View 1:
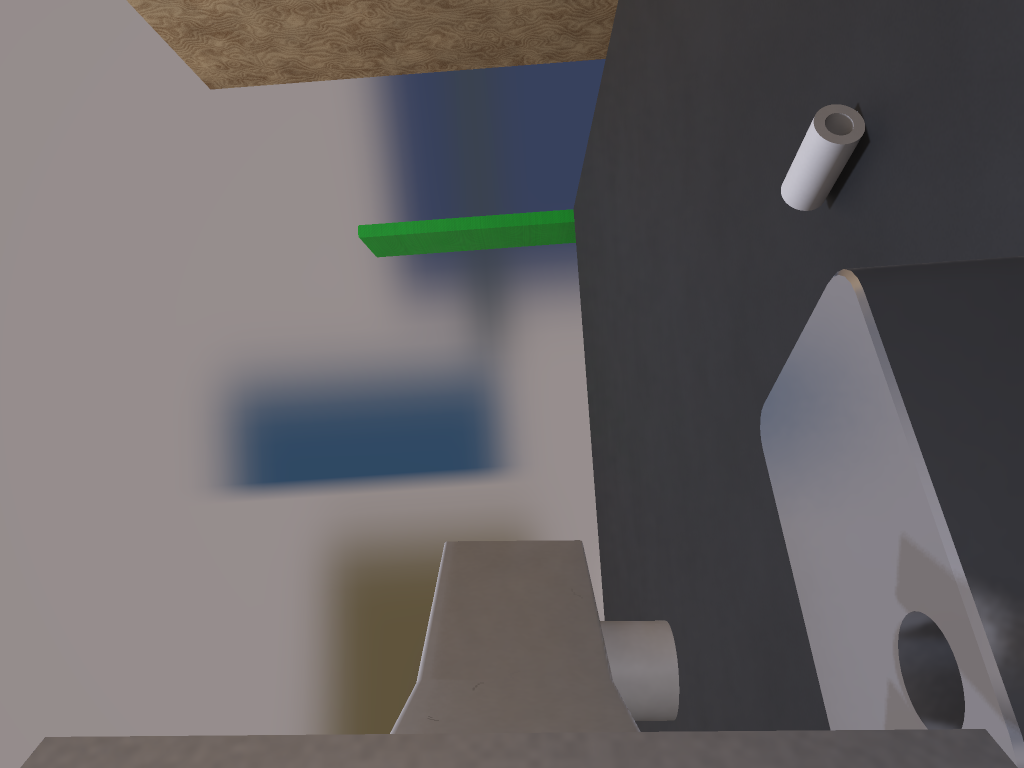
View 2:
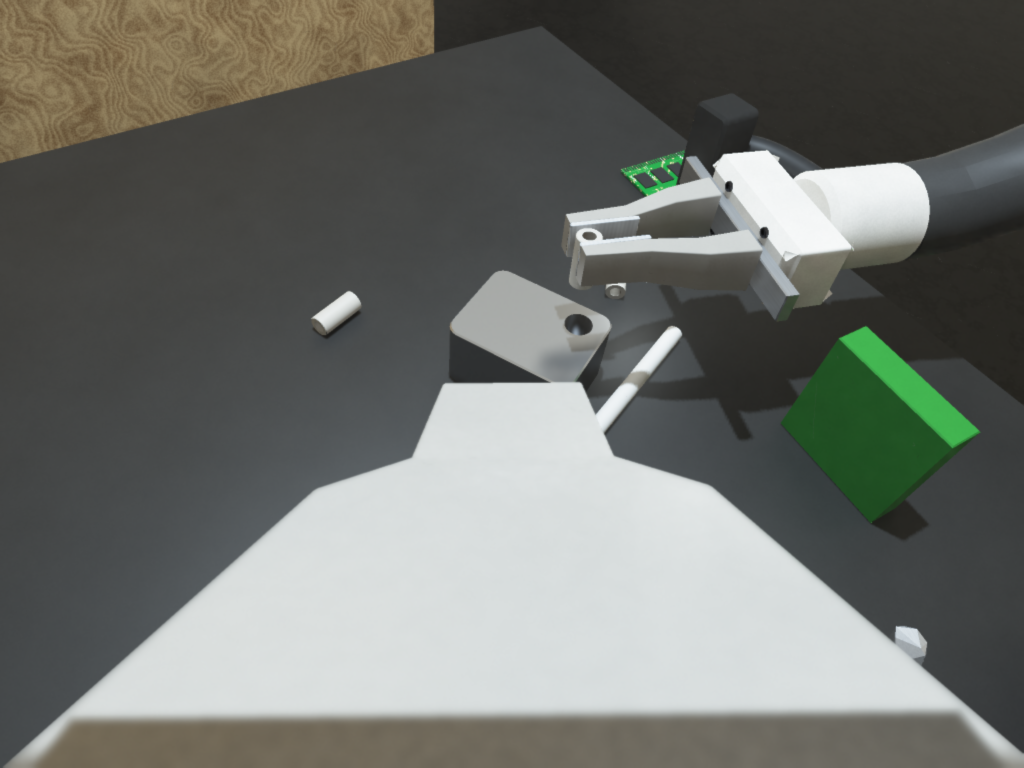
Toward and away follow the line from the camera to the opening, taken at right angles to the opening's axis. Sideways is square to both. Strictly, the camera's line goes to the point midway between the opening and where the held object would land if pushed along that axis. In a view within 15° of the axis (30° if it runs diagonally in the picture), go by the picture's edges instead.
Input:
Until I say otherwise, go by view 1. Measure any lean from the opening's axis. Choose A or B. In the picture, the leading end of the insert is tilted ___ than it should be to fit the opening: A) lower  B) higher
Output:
A
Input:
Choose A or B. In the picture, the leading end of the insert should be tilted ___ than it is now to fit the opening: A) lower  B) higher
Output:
B
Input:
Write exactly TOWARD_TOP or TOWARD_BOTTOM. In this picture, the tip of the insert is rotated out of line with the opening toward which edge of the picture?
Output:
TOWARD_BOTTOM
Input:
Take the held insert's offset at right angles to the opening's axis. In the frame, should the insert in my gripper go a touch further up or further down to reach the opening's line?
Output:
down
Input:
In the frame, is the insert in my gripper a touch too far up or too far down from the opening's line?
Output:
up
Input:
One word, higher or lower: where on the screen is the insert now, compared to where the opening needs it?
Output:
higher
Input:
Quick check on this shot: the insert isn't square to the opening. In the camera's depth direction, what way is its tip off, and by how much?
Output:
Away from the camera, 2°
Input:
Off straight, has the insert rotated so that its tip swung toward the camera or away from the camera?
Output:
Away from the camera
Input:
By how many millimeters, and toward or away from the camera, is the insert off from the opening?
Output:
2.6 mm away from the camera.
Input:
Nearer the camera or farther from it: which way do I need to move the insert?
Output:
Nearer the camera.
